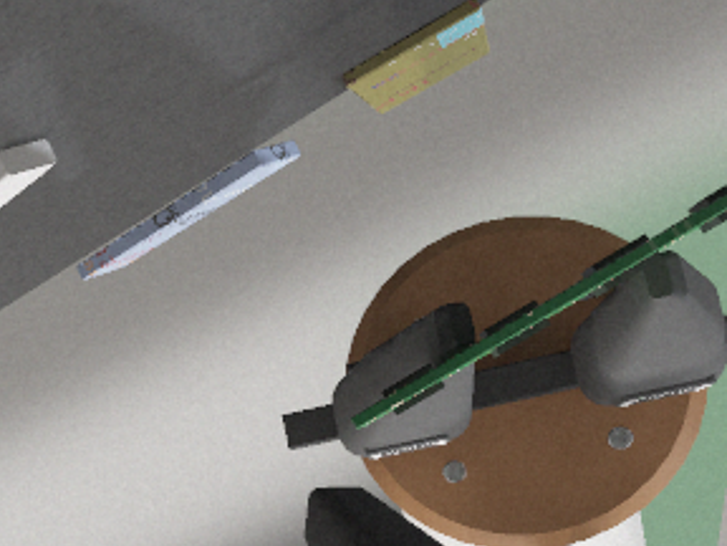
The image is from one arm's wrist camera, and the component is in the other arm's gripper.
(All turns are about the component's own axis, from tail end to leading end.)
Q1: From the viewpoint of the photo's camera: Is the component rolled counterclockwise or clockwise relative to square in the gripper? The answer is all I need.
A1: Counterclockwise
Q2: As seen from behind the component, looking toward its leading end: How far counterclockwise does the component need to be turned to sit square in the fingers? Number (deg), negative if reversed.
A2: 19
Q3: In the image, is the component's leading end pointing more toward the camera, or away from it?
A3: Toward
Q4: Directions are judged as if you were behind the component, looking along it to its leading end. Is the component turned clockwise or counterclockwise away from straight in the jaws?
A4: Clockwise
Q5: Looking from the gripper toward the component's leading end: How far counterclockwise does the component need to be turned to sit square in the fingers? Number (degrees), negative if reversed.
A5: 19
